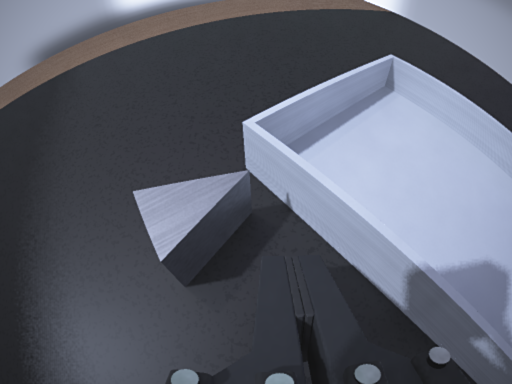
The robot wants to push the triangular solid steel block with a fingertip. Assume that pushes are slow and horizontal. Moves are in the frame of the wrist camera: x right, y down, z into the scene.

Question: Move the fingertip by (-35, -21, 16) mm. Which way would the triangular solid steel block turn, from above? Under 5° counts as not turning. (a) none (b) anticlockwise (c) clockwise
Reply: b

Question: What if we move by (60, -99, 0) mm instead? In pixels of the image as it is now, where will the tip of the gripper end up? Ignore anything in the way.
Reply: (416, 38)

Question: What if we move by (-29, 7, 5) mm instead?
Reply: (209, 290)

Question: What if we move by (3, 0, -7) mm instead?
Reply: (301, 284)

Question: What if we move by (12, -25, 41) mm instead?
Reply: (304, 203)

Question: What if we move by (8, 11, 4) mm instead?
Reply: (309, 300)
